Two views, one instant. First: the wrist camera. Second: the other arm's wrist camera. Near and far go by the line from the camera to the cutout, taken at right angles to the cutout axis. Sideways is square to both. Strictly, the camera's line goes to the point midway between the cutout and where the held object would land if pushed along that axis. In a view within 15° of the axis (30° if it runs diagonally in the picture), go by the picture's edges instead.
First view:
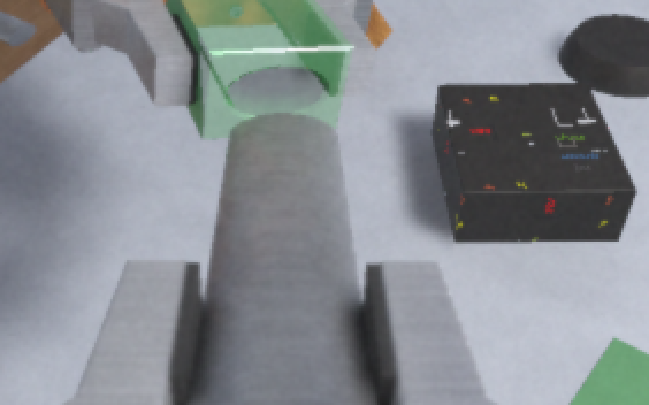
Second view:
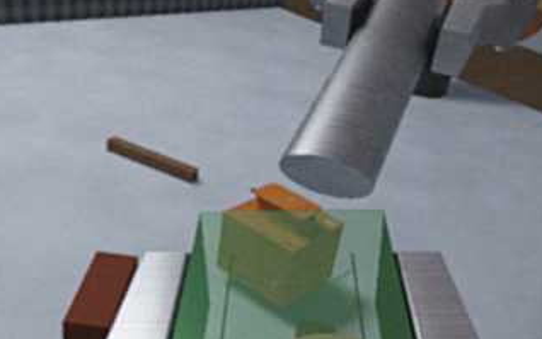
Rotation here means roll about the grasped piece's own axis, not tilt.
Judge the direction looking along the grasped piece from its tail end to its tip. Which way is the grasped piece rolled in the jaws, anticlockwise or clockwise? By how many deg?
0.4 degrees clockwise
